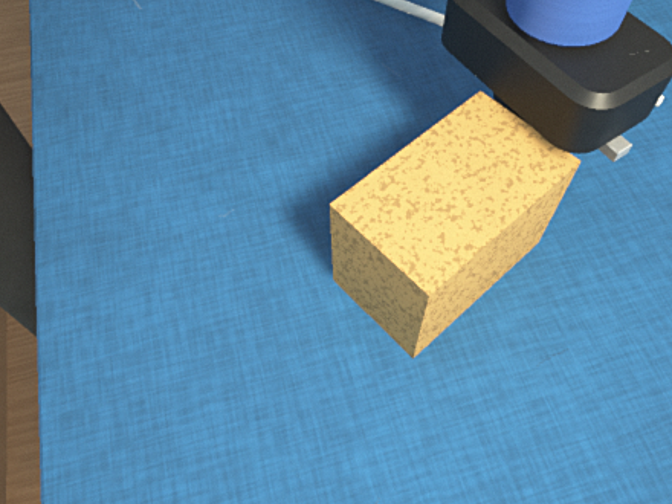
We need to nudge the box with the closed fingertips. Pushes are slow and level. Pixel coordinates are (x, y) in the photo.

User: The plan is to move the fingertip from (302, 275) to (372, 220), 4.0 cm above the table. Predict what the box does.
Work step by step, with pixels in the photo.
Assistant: In the photo, it goes mostly right.
The center of mass is at (446, 225). Projected to the push's height, it's at (449, 214).
The push's line passes above the center of mass.
Pushing right, above the center of mass, turns it clockwise.
Answer: It slides, and turns clockwise by about 10° (seen from above).
